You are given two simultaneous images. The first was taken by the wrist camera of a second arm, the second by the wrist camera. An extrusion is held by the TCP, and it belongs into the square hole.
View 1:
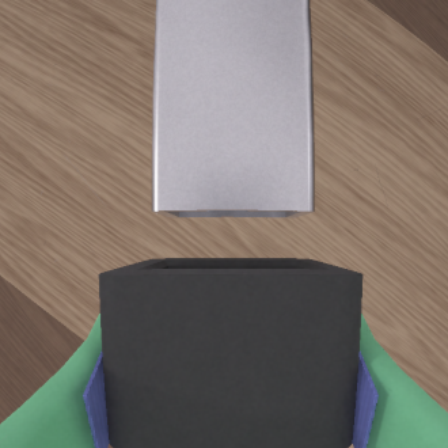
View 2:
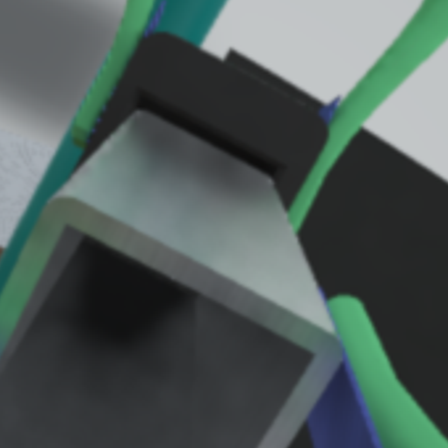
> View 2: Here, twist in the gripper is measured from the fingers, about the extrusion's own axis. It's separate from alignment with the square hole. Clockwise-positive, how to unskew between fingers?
-27°

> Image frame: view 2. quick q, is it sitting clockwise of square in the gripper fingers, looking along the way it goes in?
yes
